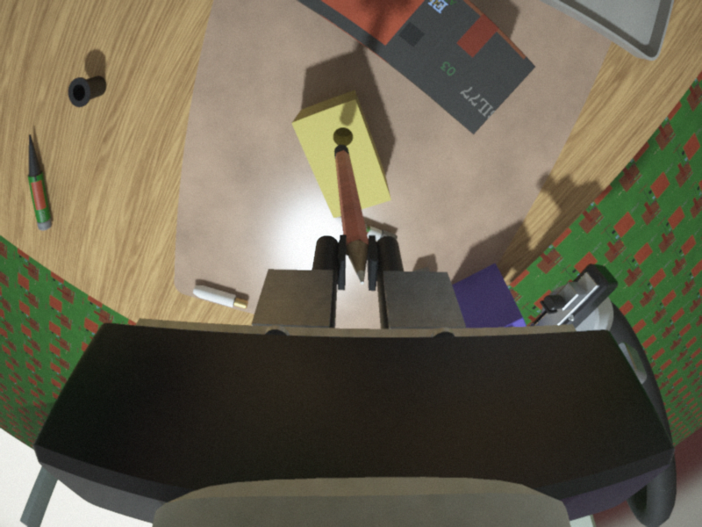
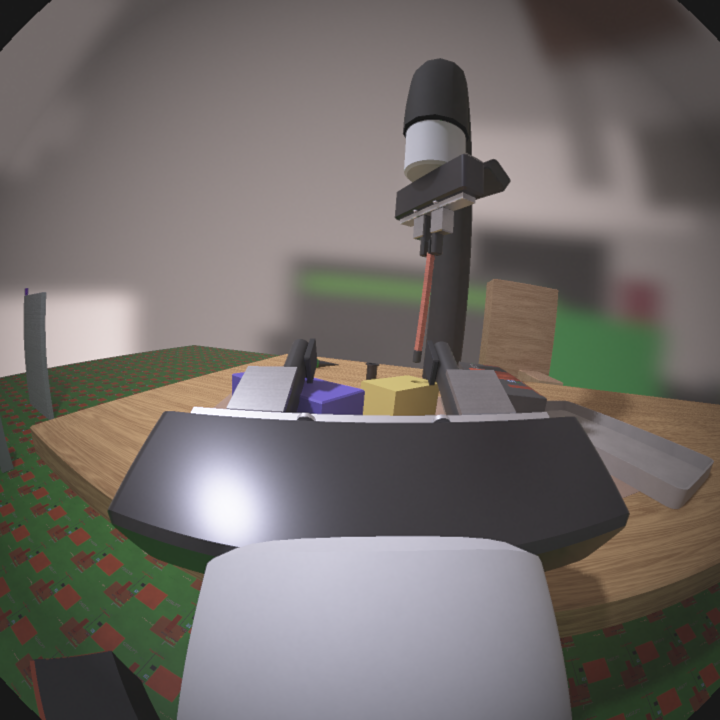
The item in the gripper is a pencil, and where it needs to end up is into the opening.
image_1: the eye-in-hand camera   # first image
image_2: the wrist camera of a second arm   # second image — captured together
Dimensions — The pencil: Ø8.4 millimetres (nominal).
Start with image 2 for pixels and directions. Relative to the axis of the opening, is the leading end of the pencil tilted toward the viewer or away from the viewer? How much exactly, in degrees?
away, 4 deg
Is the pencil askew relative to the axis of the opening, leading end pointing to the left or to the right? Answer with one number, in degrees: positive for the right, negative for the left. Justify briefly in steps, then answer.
Leading end at (416, 362)
50 mm back along its center line: (423, 312)
If it were straight, that would be at (421, 311)
The difference has a component of 2.1 px to the right
At about 1.02 px/mm, that's 2.1 / 1.02 = 2.1 mm
Its tail end leans asin(2.1 / 50) = 2° that way, so its leading end points to the left
Answer: -2
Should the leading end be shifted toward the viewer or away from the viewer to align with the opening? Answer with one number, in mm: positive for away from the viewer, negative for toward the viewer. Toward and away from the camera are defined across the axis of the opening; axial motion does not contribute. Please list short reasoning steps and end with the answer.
Image 2: leading end at (416, 362), opening at (416, 381)
Image 1: leading end at (341, 150), opening at (343, 137)
Let g be the gap along the axis, d the offset away from image 2's camera, and s the offset to the right in image 2
s ≈ -2.9 mm
In image 2 it looks 19.1 mm out along the axis: 0.98 g + 0.2 d = 19.1
In image 1 it looks -0.2 mm across the axis (right is positive): -0.86 d + 0.5 s = -0.2
Solving: g = 19.8 mm, d = -1.5 mm
Answer: +1.5
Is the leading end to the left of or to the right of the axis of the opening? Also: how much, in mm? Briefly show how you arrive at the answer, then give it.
Leading end at (416, 362), opening at (416, 381)
Gap along the axis ≈ 19.8 mm
Pushed straight in, it lands at (414, 381)
Its miss has a component of 2.8 px to the left
Scale that way ≈ 0.99 px/mm
Offset = 2.8 / 0.99 = 2.8 mm
Answer: left, 2.8 mm
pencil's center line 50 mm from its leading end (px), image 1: (346, 182)
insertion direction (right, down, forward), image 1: [0.01, -0.57, 0.82]
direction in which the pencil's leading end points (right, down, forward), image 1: [-0.07, -0.57, 0.82]
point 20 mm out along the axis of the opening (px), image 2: (419, 362)
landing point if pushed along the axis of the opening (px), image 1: (342, 141)
